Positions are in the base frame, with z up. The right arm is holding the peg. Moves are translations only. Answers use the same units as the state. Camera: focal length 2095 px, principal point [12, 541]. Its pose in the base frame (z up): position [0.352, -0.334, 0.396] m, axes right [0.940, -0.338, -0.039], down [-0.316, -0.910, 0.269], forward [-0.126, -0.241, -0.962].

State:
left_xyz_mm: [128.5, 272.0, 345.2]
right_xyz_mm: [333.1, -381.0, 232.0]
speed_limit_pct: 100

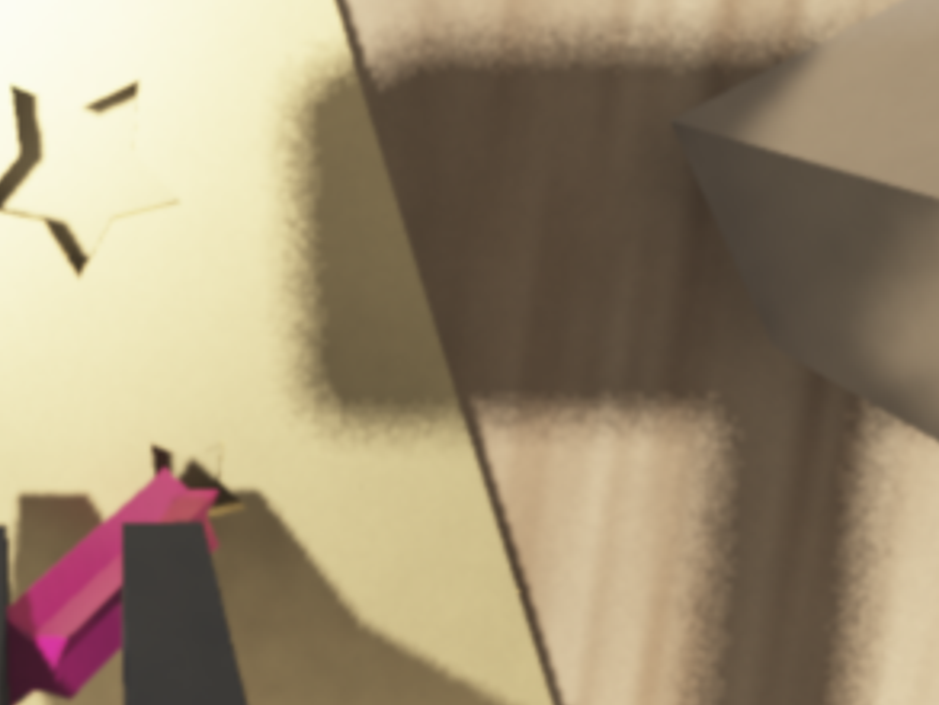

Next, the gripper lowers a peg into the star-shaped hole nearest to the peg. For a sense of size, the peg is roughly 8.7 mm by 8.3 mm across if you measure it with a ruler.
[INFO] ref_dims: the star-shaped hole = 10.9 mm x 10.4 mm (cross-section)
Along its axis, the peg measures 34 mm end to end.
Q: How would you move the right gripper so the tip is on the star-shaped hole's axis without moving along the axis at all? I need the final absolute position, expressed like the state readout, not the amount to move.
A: [334.1, -379.9, 232.0]
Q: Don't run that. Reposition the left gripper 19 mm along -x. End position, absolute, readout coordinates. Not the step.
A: [109.5, 272.0, 345.2]
